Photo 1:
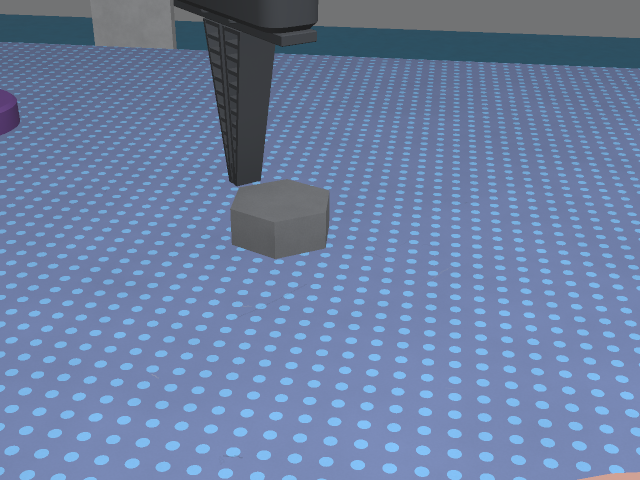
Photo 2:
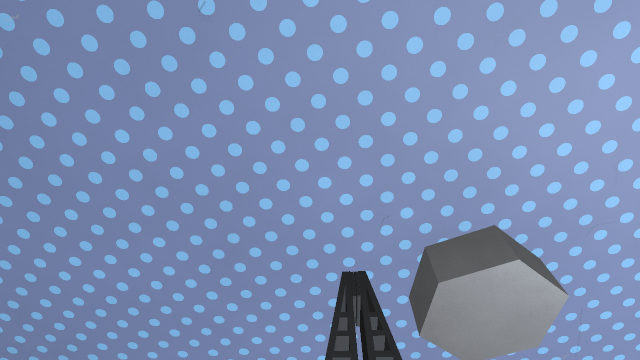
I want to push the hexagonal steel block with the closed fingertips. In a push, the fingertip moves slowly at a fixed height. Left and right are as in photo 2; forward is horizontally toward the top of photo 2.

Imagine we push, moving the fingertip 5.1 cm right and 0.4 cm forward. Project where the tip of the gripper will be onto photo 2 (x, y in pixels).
(471, 279)

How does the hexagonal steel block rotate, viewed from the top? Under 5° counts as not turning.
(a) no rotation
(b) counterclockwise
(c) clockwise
c
